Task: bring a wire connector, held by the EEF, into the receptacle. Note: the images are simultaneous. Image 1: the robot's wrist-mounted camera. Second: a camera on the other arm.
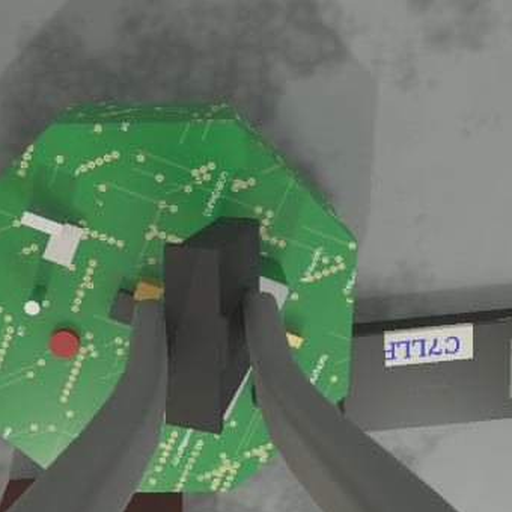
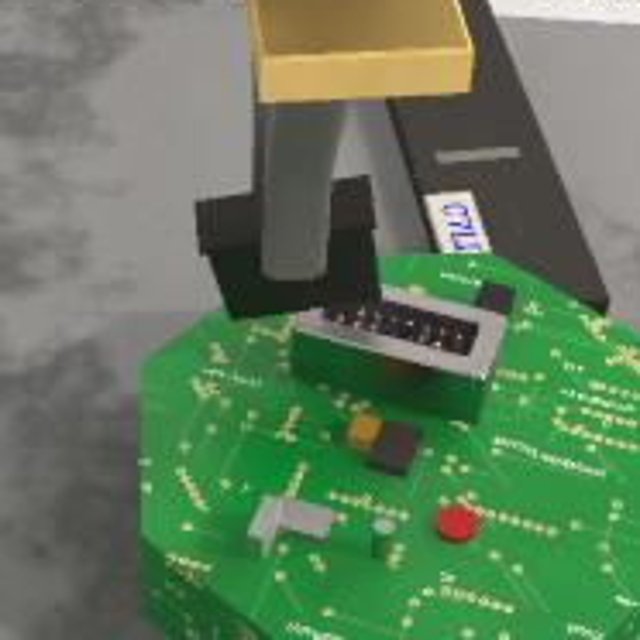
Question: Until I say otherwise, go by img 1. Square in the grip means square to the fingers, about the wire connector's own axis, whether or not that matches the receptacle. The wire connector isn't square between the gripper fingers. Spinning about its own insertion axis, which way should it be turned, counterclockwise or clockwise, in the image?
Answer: counterclockwise
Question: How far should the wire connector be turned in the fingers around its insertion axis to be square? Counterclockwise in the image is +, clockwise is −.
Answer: 3°
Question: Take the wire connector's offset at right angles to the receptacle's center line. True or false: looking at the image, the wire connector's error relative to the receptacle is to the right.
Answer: True
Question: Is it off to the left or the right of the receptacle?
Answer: right
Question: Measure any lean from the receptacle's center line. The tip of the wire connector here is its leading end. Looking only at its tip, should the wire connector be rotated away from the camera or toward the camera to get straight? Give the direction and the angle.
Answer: Toward the camera, 13°
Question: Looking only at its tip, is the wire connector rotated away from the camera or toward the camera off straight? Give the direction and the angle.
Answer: Away from the camera, 13°
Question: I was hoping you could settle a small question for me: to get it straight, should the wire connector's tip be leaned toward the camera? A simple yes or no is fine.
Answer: Yes
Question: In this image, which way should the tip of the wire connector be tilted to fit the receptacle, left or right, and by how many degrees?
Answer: Left, 18 degrees
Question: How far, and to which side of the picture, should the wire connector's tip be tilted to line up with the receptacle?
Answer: 18° to the left
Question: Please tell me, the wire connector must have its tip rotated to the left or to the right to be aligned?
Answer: To the left.
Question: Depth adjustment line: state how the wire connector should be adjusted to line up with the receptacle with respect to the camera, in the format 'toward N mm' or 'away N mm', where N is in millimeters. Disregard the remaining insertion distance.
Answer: away 16.7 mm
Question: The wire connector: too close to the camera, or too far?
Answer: Too close
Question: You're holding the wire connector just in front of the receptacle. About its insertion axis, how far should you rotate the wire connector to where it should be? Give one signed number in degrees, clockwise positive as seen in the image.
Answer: +24°
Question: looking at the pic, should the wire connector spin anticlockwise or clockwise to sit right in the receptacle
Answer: clockwise
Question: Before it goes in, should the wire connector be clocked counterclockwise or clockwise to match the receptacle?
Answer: clockwise
